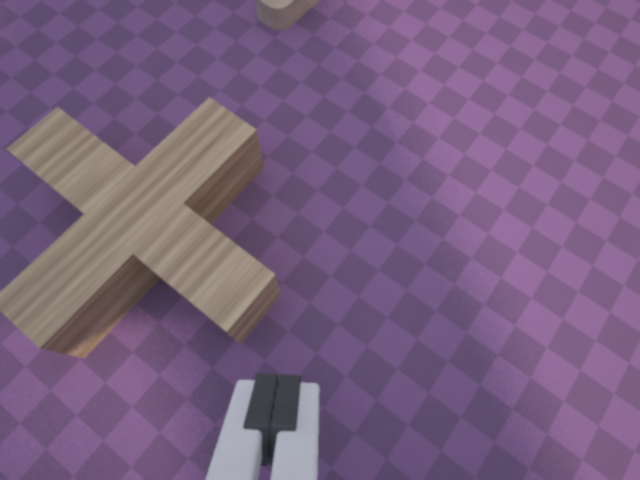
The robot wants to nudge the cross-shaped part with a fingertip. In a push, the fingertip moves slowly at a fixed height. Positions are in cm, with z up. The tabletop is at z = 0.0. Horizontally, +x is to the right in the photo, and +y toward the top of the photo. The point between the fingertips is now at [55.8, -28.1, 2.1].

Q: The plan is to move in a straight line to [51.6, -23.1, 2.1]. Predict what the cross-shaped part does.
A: It slides along with almost no turn.
